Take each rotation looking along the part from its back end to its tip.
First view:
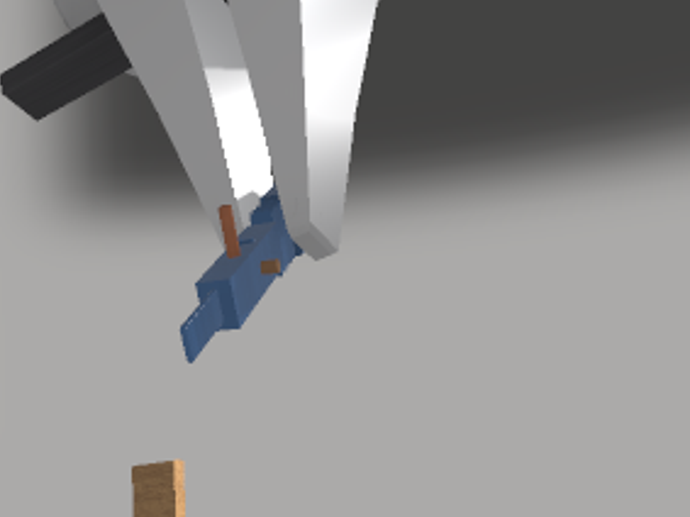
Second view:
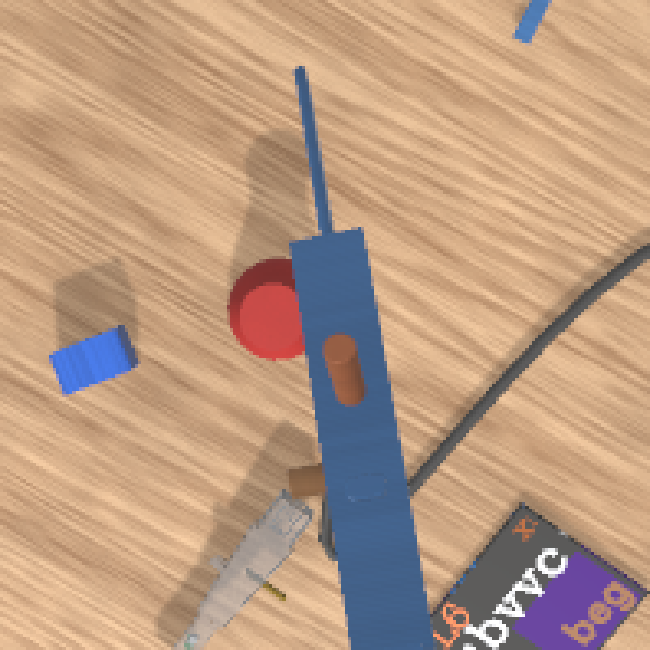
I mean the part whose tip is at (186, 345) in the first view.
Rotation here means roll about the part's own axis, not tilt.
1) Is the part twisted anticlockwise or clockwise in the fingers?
Anticlockwise
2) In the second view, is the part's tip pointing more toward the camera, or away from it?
Away
